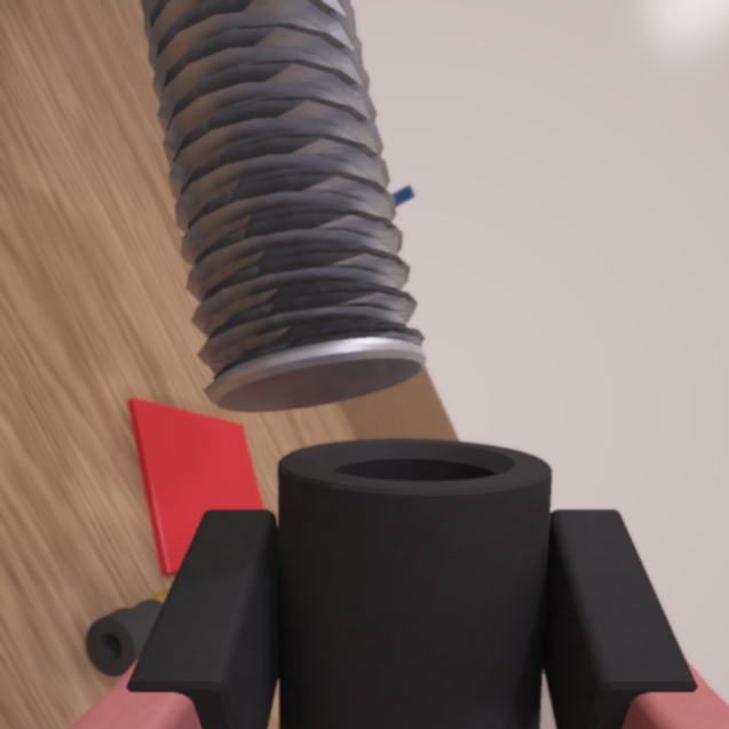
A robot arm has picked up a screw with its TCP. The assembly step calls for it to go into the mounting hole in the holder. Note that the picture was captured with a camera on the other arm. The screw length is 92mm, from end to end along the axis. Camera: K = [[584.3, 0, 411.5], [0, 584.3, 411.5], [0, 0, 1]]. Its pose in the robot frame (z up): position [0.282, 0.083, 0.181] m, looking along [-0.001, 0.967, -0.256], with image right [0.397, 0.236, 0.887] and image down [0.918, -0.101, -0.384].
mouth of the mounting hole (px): (414, 458)
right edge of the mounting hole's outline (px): (497, 459)
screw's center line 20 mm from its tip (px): (282, 180)
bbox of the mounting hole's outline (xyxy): [331, 444, 498, 476]
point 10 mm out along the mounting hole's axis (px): (416, 378)
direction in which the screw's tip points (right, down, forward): [0.21, 0.97, -0.12]
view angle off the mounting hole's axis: 79.2°
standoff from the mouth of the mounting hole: 9.9 mm
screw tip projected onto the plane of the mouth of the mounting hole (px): (322, 497)
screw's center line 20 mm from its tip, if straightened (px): (323, 154)

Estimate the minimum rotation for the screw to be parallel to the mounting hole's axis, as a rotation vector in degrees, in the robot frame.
[4, 16, 9]

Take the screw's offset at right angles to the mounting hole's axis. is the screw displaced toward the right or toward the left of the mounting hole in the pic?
toward the left

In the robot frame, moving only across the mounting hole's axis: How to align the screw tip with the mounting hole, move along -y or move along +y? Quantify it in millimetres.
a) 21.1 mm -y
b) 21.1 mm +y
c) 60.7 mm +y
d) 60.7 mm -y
b

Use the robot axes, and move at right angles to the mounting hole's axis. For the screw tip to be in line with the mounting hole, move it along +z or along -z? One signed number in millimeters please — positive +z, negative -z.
3.3

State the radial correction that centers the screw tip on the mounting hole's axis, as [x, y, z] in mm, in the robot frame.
[1.6, 21.1, 3.3]

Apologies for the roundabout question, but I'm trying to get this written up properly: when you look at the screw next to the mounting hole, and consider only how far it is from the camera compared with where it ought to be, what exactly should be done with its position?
Move it farther from the camera

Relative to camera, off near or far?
Near

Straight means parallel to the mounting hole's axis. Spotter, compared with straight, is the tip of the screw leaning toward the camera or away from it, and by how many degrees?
Toward the camera, 14.2°

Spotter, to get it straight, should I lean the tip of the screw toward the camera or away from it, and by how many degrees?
Away from the camera, 14.2°
